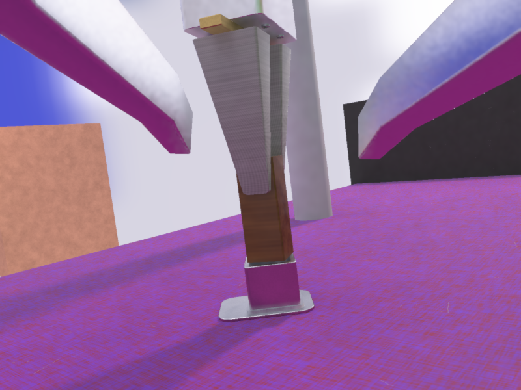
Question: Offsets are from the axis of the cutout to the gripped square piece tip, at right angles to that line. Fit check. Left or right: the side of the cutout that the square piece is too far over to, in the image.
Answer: Right

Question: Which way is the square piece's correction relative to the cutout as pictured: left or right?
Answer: Left
